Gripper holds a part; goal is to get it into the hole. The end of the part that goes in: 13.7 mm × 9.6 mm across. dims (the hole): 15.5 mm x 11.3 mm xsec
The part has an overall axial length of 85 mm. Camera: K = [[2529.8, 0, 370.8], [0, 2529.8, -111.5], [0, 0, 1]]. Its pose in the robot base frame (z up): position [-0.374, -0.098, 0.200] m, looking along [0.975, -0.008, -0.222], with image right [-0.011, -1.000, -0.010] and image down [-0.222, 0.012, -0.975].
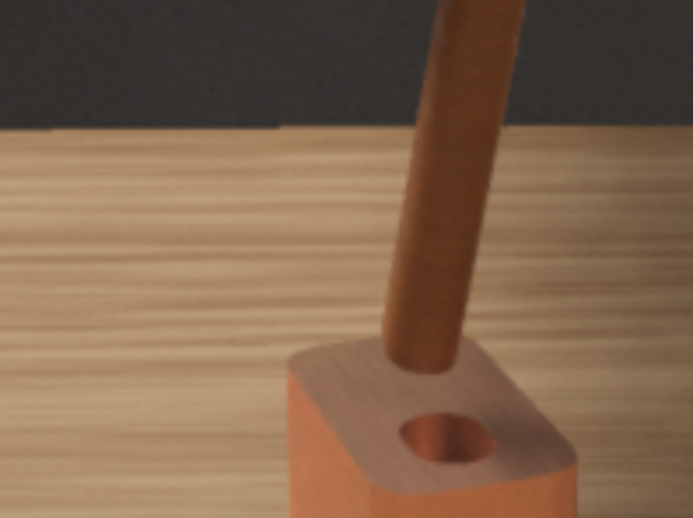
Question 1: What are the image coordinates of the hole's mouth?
[447, 438]
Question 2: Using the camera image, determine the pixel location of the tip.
[418, 343]
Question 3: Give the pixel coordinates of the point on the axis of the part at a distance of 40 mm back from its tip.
[467, 76]
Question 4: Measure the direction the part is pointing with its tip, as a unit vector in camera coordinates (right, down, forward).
[-0.14, 0.90, 0.42]
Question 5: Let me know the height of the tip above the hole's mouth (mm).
11 mm
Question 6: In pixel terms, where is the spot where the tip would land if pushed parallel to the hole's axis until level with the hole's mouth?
[419, 424]
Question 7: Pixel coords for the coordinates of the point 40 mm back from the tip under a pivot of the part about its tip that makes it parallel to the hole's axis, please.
[416, 47]
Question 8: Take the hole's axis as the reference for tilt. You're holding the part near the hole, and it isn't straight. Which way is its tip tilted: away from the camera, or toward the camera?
away
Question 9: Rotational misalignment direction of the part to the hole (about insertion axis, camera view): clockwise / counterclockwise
clockwise
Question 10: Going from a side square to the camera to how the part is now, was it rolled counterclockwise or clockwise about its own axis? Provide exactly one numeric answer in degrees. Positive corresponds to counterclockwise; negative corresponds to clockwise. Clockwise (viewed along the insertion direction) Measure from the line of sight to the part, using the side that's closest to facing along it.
12.2
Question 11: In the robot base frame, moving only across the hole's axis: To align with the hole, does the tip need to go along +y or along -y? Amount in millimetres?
-y, 4 mm
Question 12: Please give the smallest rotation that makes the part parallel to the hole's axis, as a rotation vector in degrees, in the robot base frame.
[-9, 12, 0]
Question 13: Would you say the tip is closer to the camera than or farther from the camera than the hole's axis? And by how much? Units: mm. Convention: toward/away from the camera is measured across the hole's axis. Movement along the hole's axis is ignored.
farther, 4 mm
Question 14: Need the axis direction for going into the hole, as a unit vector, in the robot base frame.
[0.00, 0.00, -1.00]
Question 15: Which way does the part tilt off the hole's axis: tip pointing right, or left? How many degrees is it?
left, 9.1°
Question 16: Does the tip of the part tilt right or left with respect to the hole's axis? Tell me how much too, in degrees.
left, 9.1°
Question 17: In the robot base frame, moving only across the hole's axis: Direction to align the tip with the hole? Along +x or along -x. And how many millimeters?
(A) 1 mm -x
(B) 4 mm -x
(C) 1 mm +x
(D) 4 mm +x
B
